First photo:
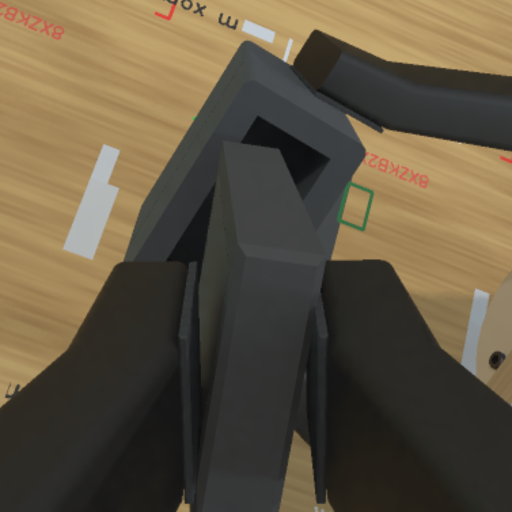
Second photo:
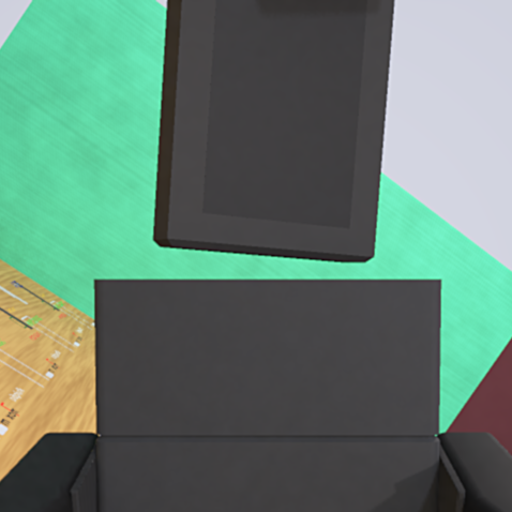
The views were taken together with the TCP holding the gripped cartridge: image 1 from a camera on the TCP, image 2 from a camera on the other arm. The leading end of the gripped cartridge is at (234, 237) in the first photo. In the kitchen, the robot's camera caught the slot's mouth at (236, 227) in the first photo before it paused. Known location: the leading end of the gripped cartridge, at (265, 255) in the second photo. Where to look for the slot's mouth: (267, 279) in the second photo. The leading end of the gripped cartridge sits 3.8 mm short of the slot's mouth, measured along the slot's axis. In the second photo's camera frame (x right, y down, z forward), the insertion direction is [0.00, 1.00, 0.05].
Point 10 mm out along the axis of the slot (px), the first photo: (236, 249)
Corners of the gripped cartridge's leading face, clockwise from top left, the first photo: (227, 146), (271, 152), (241, 325), (198, 319)
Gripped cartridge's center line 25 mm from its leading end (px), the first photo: (242, 291)
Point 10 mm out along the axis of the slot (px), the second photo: (267, 214)
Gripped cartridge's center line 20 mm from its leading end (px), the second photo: (274, 124)
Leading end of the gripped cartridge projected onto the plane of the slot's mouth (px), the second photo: (265, 279)
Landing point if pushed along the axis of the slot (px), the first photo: (234, 229)

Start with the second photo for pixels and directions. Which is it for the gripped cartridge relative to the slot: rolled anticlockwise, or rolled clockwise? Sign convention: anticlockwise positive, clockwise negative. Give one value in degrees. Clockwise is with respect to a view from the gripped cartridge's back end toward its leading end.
22

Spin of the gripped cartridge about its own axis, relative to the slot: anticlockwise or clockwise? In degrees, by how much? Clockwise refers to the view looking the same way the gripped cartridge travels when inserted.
22° anticlockwise

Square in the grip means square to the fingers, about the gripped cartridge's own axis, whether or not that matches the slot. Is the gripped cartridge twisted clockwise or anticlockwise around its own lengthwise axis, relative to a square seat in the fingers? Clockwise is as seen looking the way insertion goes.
Clockwise

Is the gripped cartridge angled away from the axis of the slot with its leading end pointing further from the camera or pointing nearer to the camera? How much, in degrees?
0°

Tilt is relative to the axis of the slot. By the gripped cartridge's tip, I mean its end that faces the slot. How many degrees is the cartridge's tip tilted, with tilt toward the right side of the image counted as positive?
-4°

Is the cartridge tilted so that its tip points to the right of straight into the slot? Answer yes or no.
no
